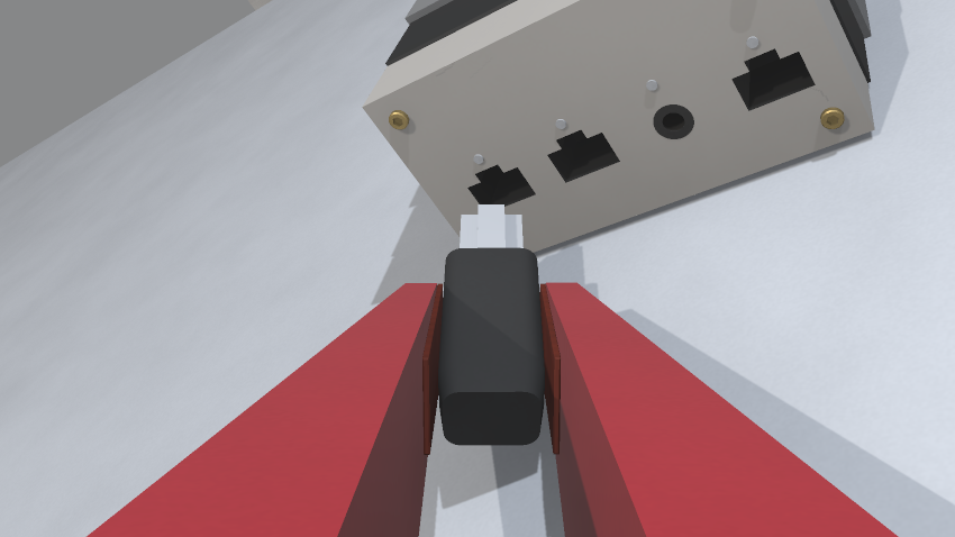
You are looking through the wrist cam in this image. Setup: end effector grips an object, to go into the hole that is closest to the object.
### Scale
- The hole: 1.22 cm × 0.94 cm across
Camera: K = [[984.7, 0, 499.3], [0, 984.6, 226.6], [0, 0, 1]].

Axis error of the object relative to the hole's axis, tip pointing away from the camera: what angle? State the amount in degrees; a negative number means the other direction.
+8

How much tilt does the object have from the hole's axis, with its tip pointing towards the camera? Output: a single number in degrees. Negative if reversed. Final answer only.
-8

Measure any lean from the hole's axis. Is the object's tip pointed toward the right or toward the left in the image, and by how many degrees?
Toward the left, 11°

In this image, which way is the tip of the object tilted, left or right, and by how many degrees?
Left, 11 degrees

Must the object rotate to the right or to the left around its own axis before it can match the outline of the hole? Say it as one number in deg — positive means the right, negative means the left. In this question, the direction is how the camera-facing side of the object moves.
-32
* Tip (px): (491, 227)
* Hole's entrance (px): (501, 191)
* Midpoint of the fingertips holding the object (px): (491, 321)
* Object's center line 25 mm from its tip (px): (491, 309)
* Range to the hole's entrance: 19.9 cm
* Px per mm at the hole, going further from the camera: 3.9
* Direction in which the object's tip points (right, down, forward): [-0.01, -0.56, 0.83]
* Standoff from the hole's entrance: 11 mm
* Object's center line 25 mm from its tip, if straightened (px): (460, 314)
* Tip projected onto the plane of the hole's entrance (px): (503, 194)
